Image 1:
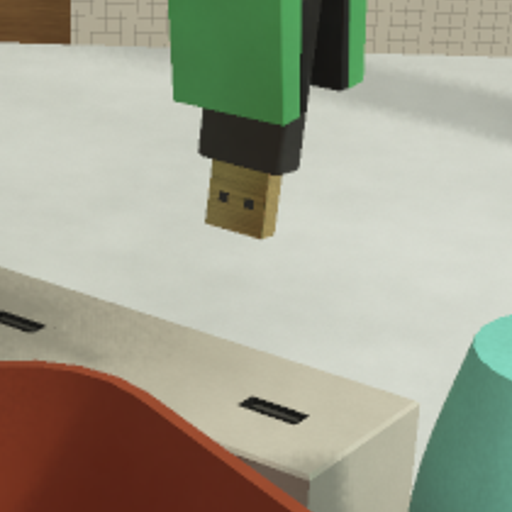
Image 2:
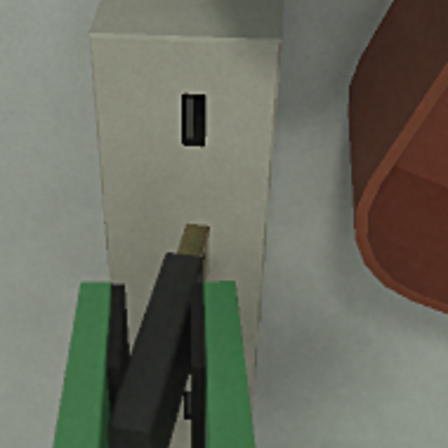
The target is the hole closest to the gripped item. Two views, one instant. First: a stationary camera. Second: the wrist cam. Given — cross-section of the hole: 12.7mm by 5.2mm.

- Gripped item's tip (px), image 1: (239, 229)
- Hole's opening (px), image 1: (273, 410)
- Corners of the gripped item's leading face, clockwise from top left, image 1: (204, 223), (218, 219), (275, 236), (261, 240)
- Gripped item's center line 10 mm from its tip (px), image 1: (246, 174)
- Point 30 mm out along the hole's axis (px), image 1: (283, 256)
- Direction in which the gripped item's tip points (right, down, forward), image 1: [-0.10, 0.95, 0.30]
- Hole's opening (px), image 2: (193, 120)
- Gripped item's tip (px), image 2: (197, 248)
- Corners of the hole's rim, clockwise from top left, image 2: (181, 93), (206, 94), (205, 147), (181, 145)
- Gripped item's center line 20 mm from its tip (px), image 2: (176, 318)
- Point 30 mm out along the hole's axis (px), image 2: (179, 204)
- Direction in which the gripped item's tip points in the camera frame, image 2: [0.22, -0.70, 0.69]
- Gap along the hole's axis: 34 mm
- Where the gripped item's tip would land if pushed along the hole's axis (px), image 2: (211, 149)
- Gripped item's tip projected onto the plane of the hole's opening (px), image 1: (229, 406)
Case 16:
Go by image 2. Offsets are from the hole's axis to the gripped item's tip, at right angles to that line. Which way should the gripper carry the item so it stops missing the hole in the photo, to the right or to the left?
It should carry it to the left.
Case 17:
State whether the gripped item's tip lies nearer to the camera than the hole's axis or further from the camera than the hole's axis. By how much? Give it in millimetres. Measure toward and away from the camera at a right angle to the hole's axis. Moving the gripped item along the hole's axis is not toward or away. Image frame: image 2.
6 mm further
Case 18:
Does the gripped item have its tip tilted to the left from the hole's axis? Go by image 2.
No
